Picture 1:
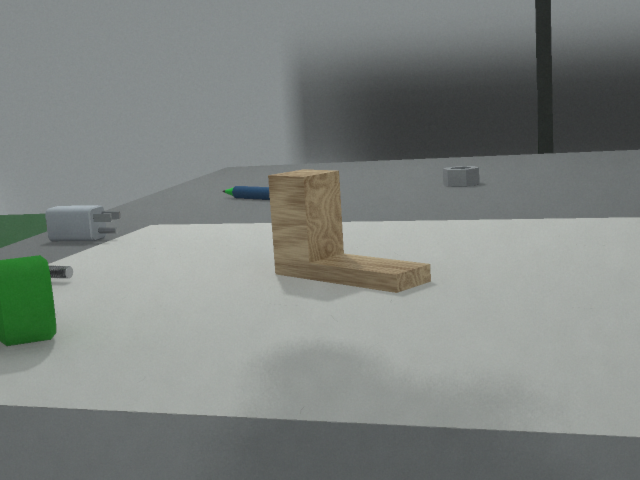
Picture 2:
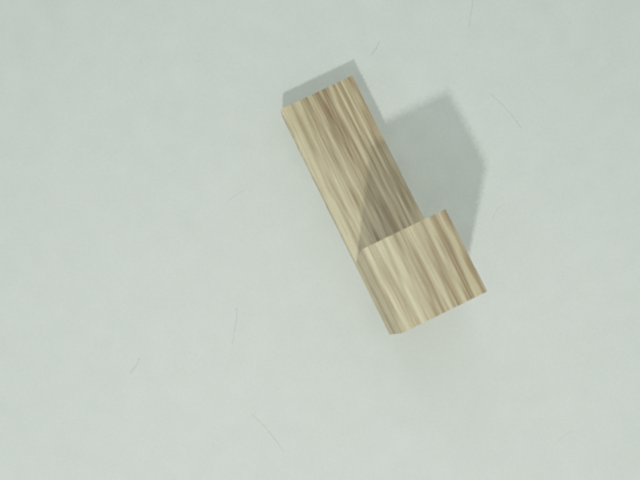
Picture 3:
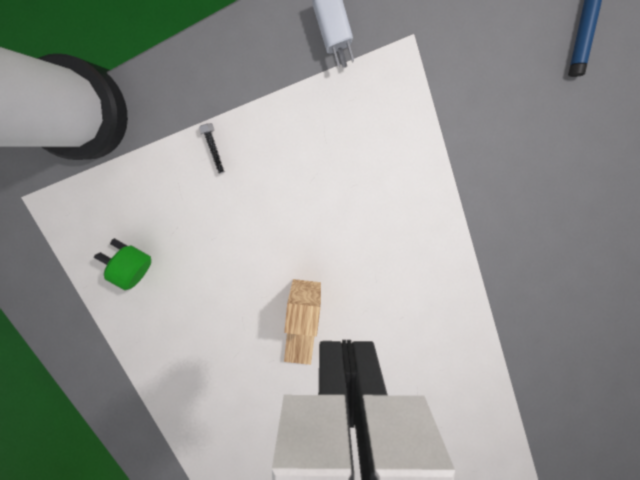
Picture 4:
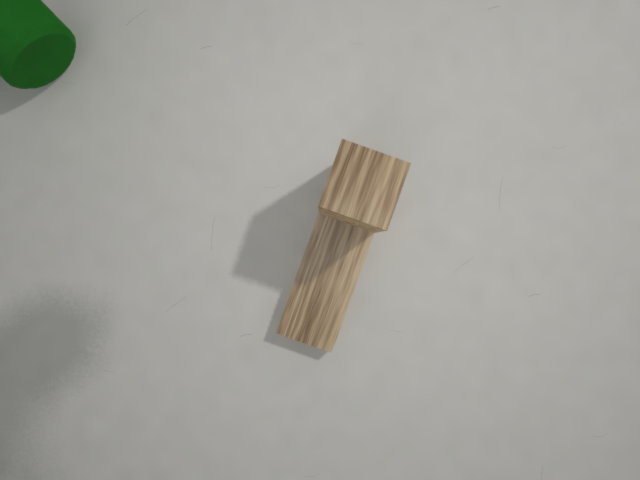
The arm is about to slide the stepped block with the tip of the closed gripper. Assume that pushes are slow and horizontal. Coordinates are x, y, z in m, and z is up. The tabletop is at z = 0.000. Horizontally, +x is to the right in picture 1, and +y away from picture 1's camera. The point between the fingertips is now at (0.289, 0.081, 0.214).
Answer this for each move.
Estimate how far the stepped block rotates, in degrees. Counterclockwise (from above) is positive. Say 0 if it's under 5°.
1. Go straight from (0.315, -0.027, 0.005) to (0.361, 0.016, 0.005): 64
